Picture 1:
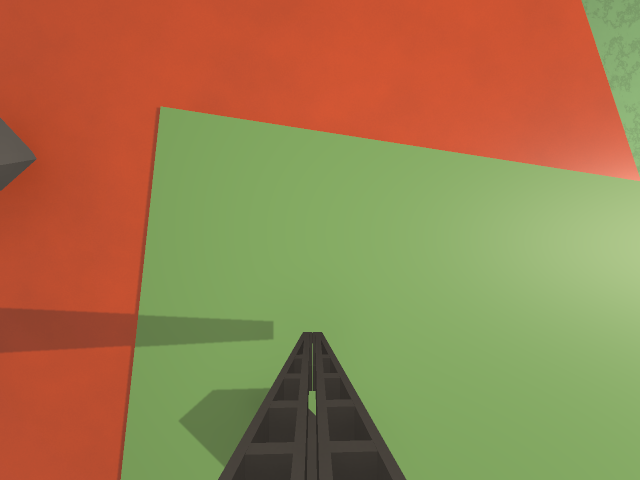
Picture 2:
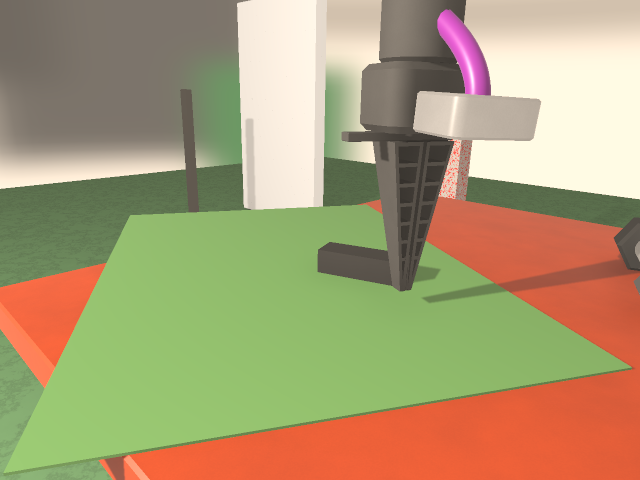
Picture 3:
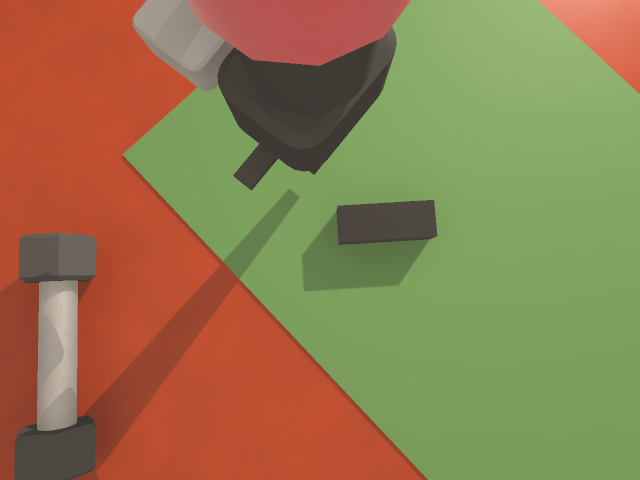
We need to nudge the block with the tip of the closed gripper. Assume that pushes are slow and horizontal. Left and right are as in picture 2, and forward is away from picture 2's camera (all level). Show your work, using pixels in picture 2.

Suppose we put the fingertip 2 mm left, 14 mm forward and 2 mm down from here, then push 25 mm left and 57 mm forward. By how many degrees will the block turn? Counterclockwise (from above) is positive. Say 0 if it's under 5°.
Center of mass: [359, 262]
Path: [396, 284] to [359, 259]
Looking along the push, its line passes 3 mm right of the center of mass.
The fingertip meets that side 49° from head-on, so it slides along it, and the force ends up right of the center of mass.
That turns it counterclockwise.
Answer: 40
